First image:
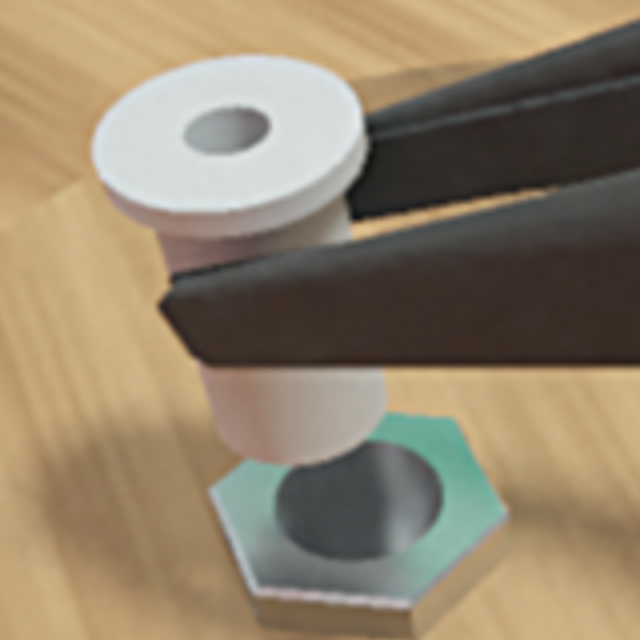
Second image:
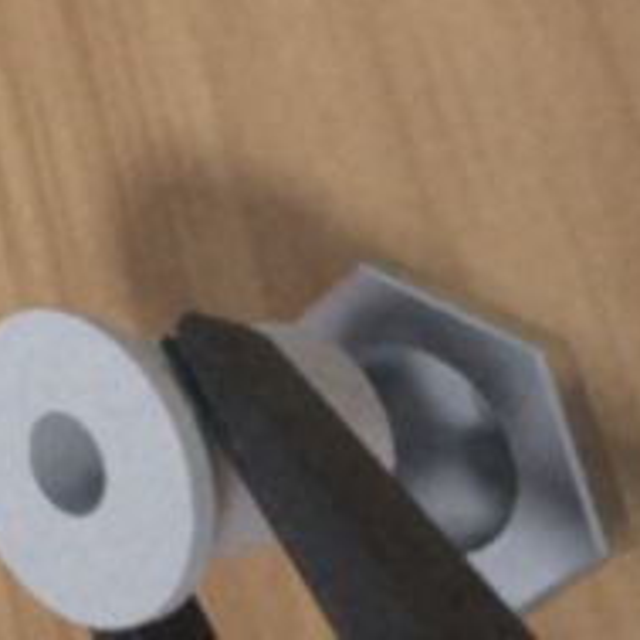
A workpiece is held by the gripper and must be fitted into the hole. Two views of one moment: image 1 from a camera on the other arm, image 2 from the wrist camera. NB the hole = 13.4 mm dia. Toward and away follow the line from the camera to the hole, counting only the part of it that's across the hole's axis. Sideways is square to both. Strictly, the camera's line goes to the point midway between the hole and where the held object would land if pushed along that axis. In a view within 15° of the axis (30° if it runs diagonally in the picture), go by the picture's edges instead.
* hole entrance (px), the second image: (413, 447)
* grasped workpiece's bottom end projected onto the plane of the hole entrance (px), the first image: (316, 485)
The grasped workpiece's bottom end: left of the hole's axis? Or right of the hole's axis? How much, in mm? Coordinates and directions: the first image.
left, 3 mm
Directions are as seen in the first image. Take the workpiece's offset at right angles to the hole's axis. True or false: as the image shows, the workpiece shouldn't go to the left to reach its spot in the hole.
True
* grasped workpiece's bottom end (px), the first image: (301, 406)
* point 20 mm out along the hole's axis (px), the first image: (325, 298)
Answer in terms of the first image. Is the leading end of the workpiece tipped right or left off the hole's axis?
right
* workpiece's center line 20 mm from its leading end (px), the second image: (106, 456)
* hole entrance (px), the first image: (359, 498)
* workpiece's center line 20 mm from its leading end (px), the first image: (240, 179)
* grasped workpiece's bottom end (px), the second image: (299, 424)
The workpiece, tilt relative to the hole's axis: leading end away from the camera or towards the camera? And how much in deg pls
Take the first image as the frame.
towards, 3°
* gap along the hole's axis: 8 mm
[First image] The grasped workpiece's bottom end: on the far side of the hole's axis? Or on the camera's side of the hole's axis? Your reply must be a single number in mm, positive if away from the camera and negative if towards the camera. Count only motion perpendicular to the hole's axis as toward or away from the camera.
+2
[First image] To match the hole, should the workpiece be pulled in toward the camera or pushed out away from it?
Pulled in
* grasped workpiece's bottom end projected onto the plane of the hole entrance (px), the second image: (364, 405)
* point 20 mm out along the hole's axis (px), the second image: (250, 502)
